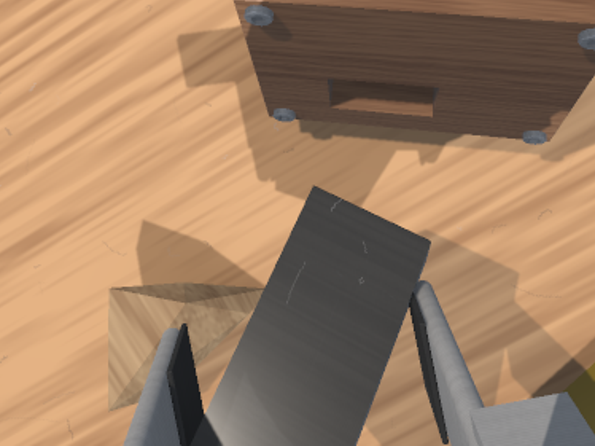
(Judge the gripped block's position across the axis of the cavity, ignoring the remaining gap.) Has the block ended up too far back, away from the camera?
No
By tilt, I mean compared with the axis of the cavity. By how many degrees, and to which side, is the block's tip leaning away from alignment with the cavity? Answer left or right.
19.6 degrees, right
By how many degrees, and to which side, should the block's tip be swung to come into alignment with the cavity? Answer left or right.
19.6 degrees, left
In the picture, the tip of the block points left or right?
right
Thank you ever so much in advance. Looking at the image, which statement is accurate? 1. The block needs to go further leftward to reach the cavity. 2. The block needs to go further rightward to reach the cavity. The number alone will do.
2
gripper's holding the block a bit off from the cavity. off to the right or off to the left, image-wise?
to the left
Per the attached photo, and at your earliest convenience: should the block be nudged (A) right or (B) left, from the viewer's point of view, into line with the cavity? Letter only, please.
A
